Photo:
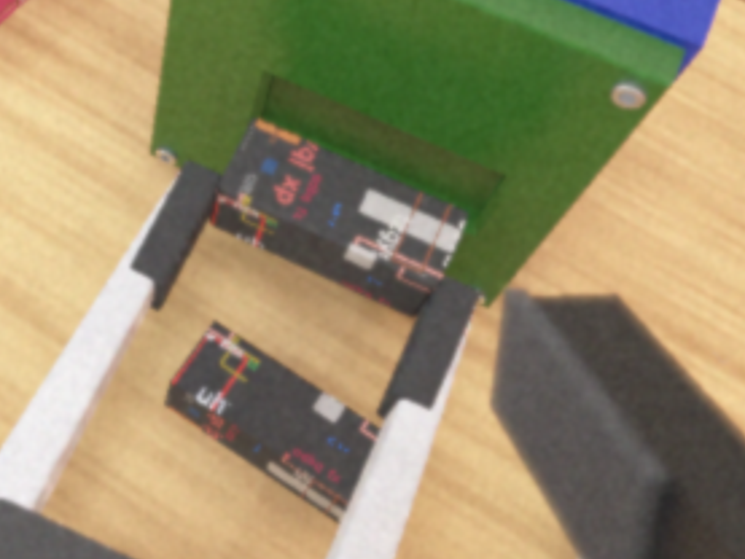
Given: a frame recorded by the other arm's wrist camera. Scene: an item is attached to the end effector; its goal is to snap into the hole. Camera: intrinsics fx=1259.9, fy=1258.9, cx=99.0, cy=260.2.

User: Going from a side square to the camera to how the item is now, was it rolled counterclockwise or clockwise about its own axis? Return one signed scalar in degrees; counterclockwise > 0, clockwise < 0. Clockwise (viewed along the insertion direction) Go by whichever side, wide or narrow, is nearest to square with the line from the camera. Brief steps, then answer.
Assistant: Across its leading end, its midline runs from [252, 138] to [453, 228]
Square to the camera, that would run from [252, 138] to [452, 228]
So it's rolled about 1° counterclockwise
Answer: 1
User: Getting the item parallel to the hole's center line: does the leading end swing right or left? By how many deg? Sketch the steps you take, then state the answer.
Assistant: Leading end at [351, 182]
20 mm back along its center line: [316, 254]
If it were straight, that would be at [317, 254]
The difference has a component of 0.1 px left
At about 4.65 px/mm, that's 0.1 / 4.65 = 0.0 mm
Its back end leans asin(0.0 / 20) = 0° that way
Answer: 0°
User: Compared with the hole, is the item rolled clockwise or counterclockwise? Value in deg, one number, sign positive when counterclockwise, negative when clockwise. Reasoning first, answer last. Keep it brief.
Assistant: Across its leading end, its midline runs from [252, 138] to [453, 228]
Matched to the hole, that would run from [252, 138] to [453, 228]
So it's rolled about 0°
Answer: 0
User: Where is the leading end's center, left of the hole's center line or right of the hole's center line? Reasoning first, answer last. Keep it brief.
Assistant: Leading end at [351, 182], hole at [372, 155]
Gap along the axis ≈ 9.2 mm
Pushed straight in, it lands at [366, 151]
Its miss has a component of 7.7 px left
Scale that way ≈ 4.47 px/mm
Offset = 7.7 / 4.47 = 1.7 mm
Answer: left
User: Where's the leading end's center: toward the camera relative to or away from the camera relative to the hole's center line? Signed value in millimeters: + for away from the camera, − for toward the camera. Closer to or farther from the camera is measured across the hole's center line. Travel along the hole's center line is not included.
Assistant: -0.8
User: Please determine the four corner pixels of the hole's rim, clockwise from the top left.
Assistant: [269, 78], [505, 180], [471, 229], [254, 133]
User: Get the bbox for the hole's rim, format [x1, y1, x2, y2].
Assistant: [254, 78, 505, 229]
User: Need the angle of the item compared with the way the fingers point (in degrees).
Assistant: 0°
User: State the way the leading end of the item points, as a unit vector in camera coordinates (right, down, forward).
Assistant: [0.45, -0.81, 0.38]
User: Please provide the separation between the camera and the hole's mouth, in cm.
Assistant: 29.3 cm
